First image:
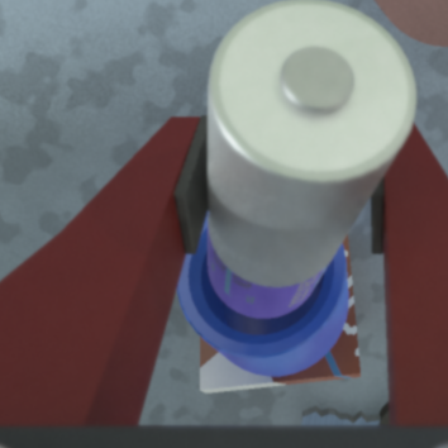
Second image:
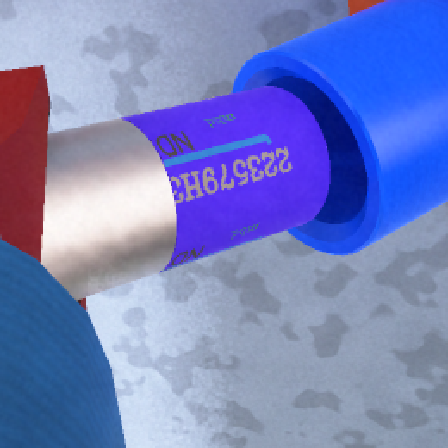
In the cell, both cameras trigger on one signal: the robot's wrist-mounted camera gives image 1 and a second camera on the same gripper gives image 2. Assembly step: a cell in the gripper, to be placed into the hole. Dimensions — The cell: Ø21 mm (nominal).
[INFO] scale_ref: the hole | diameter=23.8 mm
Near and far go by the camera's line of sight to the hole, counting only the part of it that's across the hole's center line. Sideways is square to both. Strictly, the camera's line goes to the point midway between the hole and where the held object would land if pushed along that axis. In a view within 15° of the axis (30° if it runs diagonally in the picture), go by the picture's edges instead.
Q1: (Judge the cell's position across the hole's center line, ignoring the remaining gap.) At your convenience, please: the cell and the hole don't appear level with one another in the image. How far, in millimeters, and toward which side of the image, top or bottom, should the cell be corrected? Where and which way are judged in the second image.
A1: Toward the bottom, 1.2 mm

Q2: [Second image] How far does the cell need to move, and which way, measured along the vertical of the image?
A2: 1.2 mm toward the bottom

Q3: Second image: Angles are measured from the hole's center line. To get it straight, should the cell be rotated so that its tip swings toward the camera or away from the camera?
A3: Toward the camera

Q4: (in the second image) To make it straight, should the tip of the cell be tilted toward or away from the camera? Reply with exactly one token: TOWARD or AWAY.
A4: TOWARD
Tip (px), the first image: (264, 261)
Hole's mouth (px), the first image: (261, 268)
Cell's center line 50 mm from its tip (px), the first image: (294, 159)
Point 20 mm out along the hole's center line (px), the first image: (246, 238)
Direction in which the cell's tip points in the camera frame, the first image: [-0.19, 0.43, 0.88]
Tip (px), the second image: (278, 156)
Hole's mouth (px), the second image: (297, 156)
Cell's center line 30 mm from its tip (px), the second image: (103, 204)
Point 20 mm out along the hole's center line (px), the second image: (187, 209)
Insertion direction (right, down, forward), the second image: [0.85, -0.37, 0.36]
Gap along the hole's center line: 0.29 cm
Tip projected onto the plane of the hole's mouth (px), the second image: (294, 148)
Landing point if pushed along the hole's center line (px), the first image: (266, 265)

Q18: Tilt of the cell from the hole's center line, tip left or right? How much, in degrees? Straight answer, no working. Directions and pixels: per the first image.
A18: Left, 9.7°

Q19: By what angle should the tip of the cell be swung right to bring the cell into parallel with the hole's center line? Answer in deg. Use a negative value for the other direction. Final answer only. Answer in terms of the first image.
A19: 9.7
